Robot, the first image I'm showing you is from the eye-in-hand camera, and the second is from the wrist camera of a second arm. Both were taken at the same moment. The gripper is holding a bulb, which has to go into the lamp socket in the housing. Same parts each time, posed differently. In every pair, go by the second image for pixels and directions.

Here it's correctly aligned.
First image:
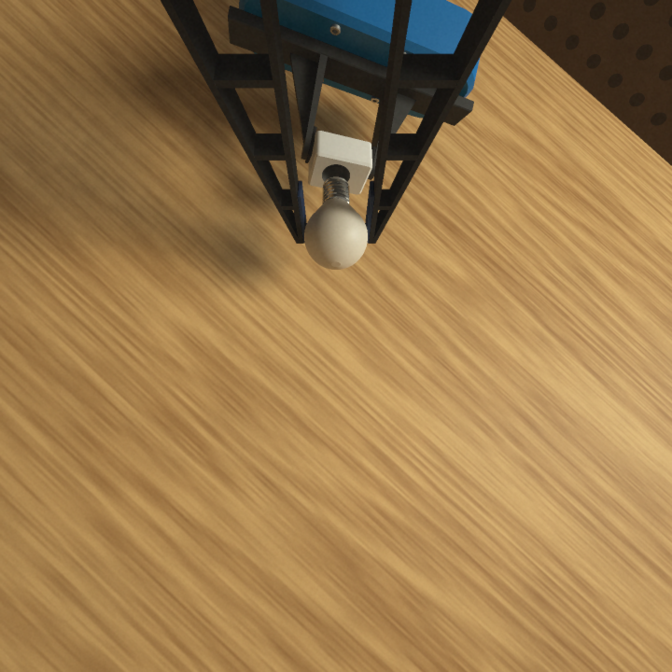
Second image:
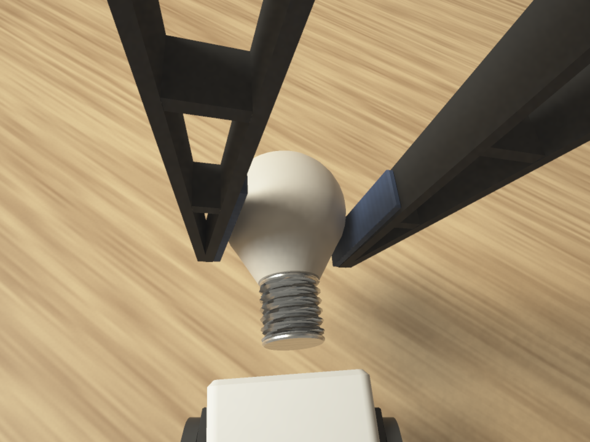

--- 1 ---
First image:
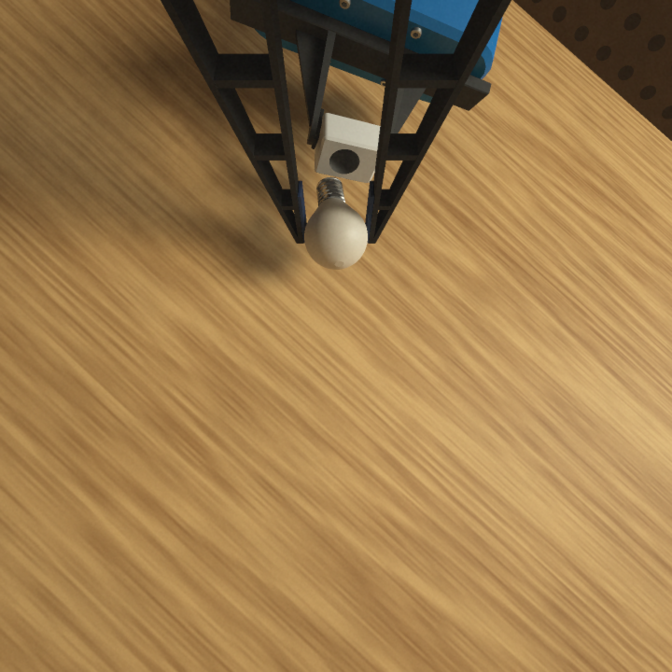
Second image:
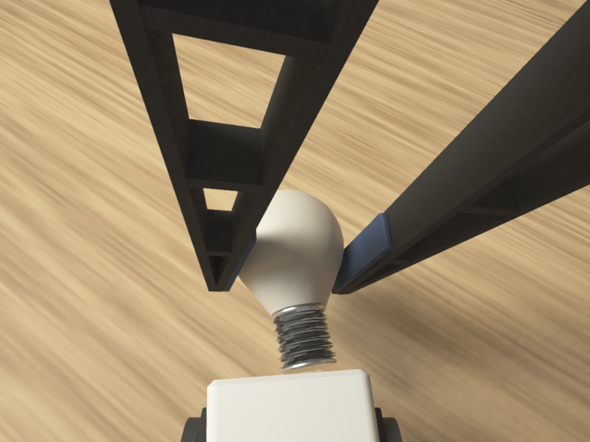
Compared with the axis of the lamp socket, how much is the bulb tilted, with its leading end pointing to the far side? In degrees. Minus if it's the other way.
2
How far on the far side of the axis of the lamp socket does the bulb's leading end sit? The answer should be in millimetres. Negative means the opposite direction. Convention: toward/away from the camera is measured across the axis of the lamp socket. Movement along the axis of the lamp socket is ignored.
13.7
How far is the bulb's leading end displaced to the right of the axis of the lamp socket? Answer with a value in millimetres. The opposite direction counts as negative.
3.1
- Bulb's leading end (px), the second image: [309, 368]
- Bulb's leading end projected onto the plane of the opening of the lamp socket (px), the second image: [311, 386]

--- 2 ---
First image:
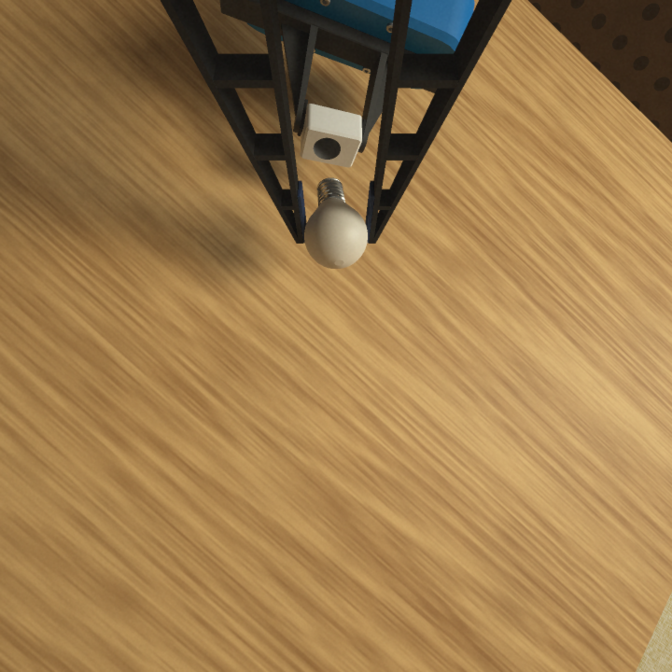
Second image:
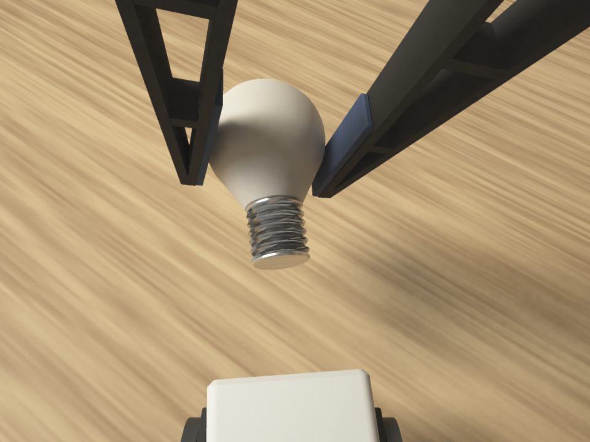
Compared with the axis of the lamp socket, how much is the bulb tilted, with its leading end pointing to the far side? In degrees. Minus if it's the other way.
8
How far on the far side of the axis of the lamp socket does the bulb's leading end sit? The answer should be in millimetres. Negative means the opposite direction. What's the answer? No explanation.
-1.0
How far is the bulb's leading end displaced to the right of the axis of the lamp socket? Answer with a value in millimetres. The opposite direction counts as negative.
-1.4
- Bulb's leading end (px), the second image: [281, 262]
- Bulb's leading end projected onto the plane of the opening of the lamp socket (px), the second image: [289, 380]

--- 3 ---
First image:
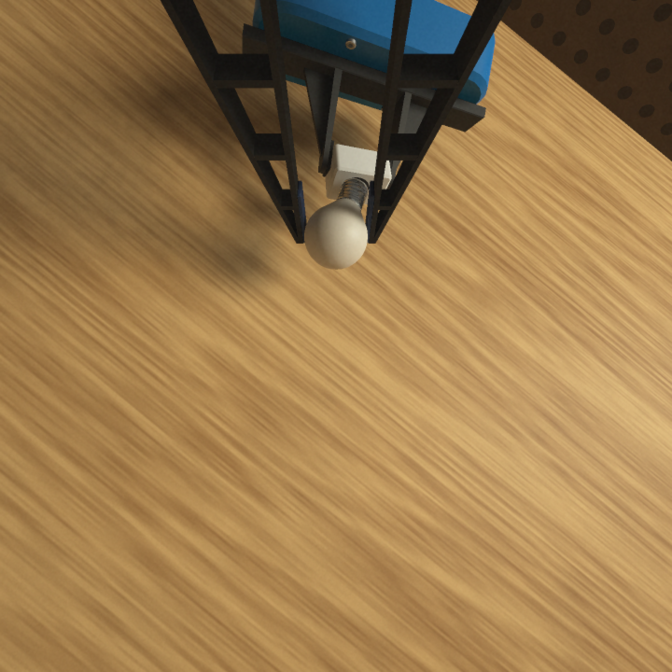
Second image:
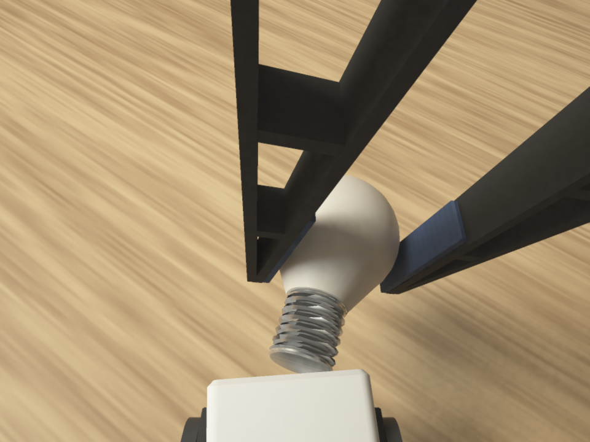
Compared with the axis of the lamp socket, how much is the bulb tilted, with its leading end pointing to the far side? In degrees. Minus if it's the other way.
-8
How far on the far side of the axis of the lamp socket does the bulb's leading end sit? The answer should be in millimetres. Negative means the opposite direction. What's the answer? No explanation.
-2.7
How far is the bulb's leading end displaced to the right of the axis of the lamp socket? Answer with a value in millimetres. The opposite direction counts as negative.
0.9
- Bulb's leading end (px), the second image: [299, 365]
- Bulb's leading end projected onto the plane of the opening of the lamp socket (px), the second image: [300, 378]
